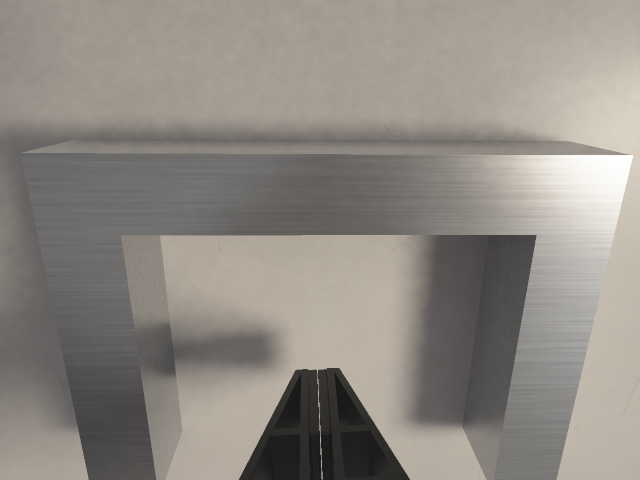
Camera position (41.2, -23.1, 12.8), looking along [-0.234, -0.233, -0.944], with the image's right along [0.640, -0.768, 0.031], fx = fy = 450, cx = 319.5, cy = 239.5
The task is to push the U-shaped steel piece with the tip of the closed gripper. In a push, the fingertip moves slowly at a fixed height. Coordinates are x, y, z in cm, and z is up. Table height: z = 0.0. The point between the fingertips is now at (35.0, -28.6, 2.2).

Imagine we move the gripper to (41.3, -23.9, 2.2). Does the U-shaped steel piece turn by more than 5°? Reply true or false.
false

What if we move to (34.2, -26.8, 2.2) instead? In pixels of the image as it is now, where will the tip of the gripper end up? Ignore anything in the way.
(250, 377)

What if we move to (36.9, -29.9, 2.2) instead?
(399, 372)
